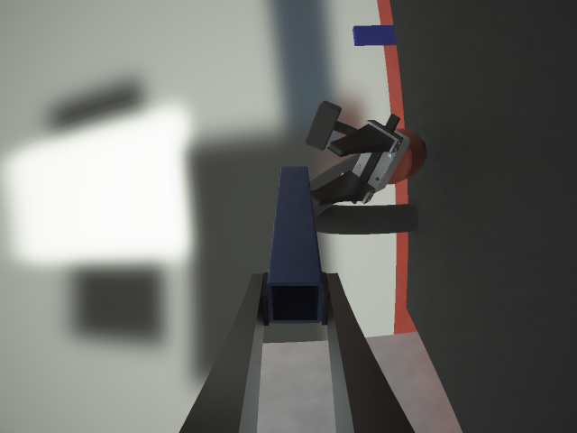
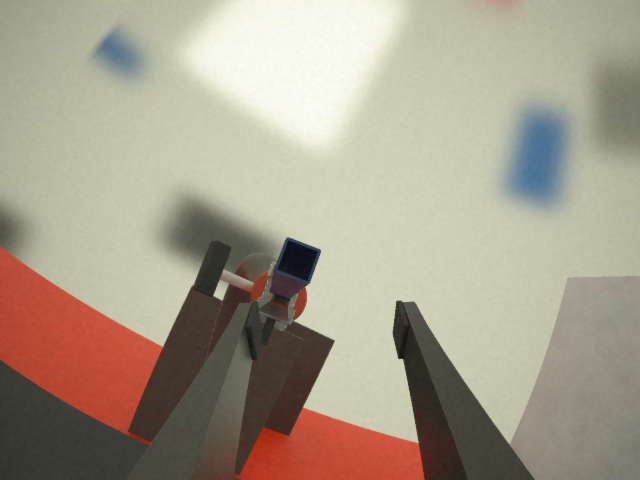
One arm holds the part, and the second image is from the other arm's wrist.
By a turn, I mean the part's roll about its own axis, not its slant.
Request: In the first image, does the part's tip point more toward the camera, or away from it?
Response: Away

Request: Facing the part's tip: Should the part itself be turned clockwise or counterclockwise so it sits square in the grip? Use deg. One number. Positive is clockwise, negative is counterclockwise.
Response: 0
